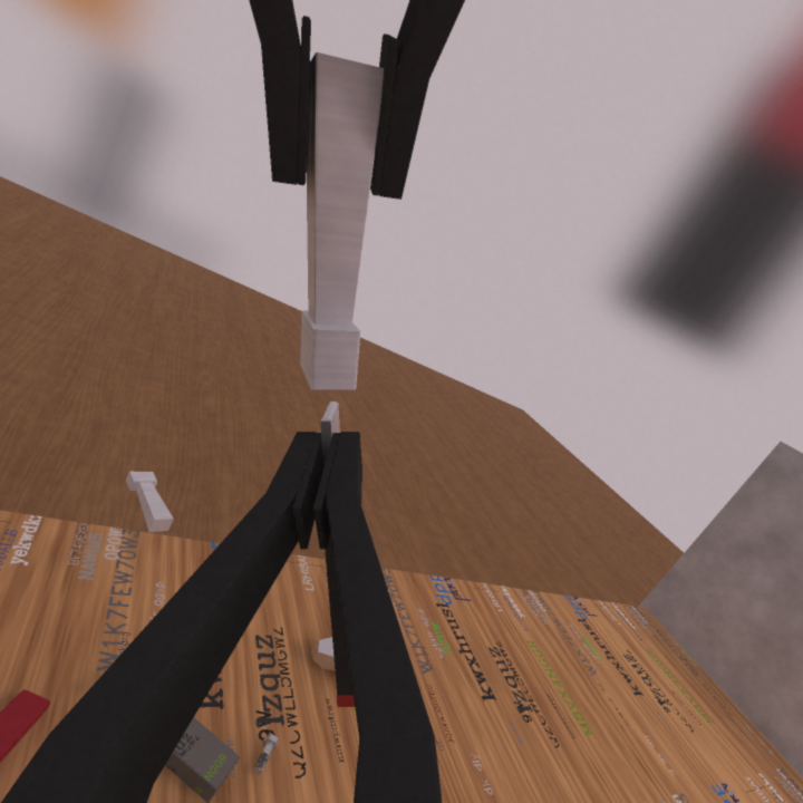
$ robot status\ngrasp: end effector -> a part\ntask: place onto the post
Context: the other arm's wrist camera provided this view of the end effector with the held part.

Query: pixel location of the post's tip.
[329, 409]

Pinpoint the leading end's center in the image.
[326, 376]

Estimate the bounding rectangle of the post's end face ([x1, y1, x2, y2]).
[323, 401, 335, 417]

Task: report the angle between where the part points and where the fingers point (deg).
18

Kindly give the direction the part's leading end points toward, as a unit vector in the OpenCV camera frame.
[-0.12, 0.93, 0.36]

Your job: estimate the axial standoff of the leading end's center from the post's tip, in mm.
9.1

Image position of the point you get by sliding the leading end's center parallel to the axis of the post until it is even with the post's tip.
[328, 407]

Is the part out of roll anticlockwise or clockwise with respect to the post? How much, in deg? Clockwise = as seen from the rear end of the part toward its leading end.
20 degrees anticlockwise

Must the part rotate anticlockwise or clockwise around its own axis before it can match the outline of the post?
clockwise

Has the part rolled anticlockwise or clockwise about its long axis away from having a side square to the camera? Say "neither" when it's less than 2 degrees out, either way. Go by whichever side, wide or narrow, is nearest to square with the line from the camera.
anticlockwise

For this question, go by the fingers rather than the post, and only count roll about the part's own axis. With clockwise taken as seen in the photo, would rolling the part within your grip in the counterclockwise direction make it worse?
Yes

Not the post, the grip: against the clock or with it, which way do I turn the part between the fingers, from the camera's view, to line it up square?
with

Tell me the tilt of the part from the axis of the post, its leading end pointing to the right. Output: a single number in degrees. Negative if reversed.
-7

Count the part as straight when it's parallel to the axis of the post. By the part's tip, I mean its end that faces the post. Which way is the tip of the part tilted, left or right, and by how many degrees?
Left, 7 degrees
